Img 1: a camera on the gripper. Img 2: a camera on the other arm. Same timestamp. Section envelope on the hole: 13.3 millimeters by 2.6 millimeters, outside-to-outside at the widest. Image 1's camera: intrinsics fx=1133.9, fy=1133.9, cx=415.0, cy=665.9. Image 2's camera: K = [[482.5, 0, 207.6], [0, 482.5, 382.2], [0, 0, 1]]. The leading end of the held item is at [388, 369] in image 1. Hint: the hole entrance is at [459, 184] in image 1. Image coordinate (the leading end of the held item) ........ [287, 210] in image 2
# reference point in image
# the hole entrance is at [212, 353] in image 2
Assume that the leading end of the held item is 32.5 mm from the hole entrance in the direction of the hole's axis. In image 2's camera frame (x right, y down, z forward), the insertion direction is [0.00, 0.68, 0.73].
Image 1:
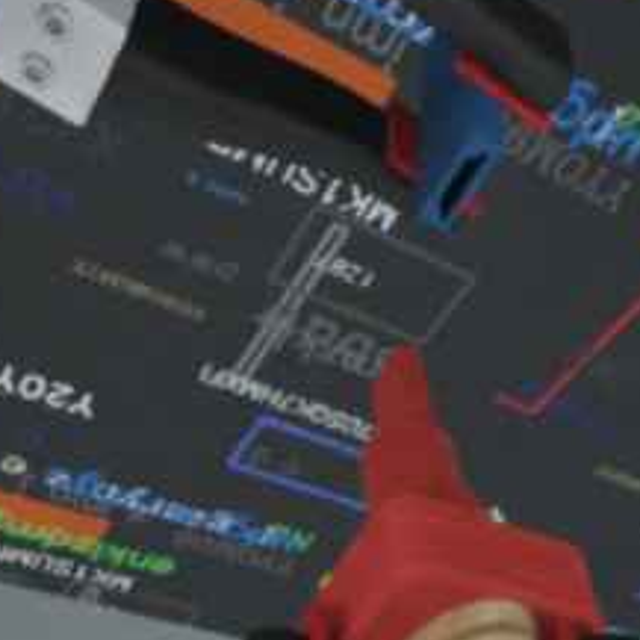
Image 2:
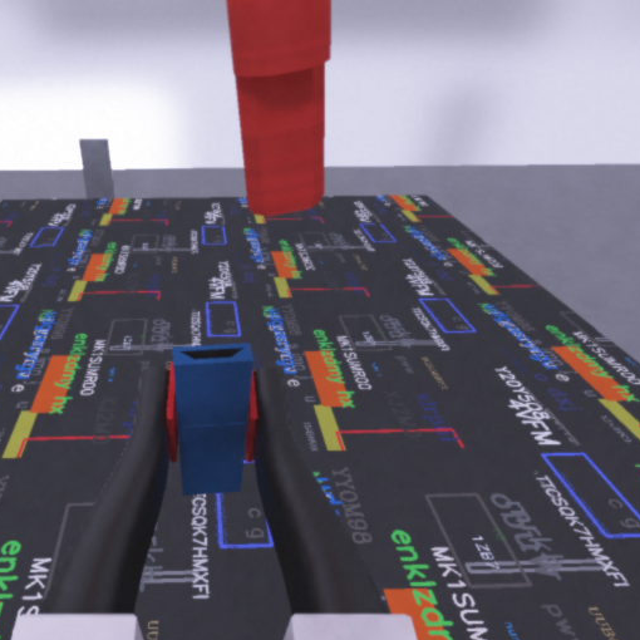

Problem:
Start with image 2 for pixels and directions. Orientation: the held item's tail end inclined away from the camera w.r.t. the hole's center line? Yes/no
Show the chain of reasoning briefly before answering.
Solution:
If it were straight, the held item would be seen about 63° from end-on
It's seen about 68° from end-on
Its tail end leans 68 - 63 = 5° away from the camera, so its tip points towards the camera
Answer: Yes
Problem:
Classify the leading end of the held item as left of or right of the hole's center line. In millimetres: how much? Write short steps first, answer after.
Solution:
Tip at [287, 210], hole at [212, 353]
Gap along the axis ≈ 32.5 mm
Pushed straight in, it lands at [267, 365]
Its miss has a component of 55.9 px right
Scale that way ≈ 5.01 px/mm
Offset = 55.9 / 5.01 = 11.2 mm
Answer: 11.2 mm right
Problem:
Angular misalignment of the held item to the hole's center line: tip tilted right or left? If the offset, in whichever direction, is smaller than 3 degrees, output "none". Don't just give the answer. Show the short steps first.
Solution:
Tip at [287, 210]
20 mm back along its center line: [280, 49]
If it were straight, that would be at [308, 50]
The difference has a component of 27.1 px left
At about 8.41 px/mm, that's 27.1 / 8.41 = 3.2 mm
Its tail end leans asin(3.2 / 20) = 9° that way, so its tip points right
Answer: Right
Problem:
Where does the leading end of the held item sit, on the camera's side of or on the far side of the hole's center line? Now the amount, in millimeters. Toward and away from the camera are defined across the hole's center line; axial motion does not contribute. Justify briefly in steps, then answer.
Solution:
Image 2: tip at [287, 210], hole at [212, 353]
Image 1: tip at [388, 369], hole at [459, 184]
Let g be the gap along the axis, d the offset away from image 2's camera, and s the offset to the right in image 2
s ≈ 11.2 mm
In image 2 it looks 21.3 mm out along the axis: 0.73 g + 0.69 d - 0.05 s = 21.3
In image 1 it looks -9.2 mm across the axis (right is positive): 0.75 d - 0.66 s = -9.2
Solving: g = 32.2 mm, d = -2.4 mm
Answer: 2.4 mm to the camera's side
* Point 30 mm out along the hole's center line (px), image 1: [457, 315]
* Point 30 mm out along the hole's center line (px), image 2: [214, 215]
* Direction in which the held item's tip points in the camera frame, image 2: [0.15, 0.74, 0.65]
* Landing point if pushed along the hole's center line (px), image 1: [397, 225]
